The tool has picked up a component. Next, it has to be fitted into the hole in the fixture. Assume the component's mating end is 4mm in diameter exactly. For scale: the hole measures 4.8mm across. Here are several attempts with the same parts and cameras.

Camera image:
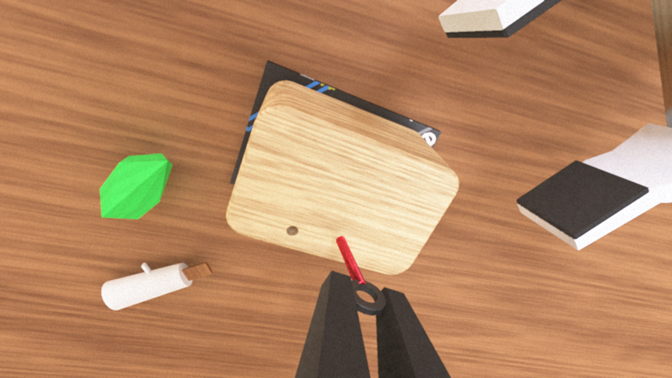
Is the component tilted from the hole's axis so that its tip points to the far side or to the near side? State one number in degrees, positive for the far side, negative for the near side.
-1

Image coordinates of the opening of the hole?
(292, 231)

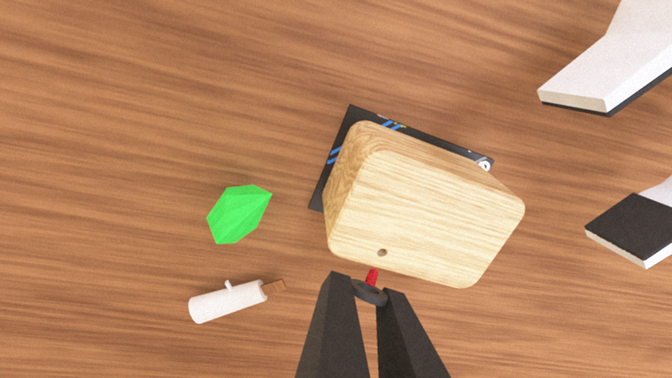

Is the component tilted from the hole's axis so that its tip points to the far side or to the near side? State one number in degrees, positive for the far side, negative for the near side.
+32

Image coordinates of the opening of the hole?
(382, 253)

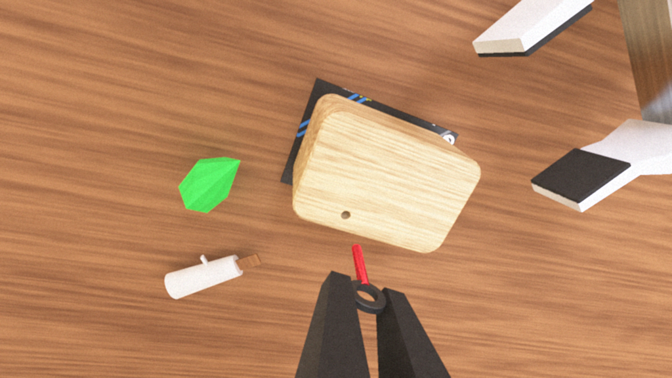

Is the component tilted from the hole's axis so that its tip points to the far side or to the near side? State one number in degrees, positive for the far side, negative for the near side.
+6

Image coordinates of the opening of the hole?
(345, 215)
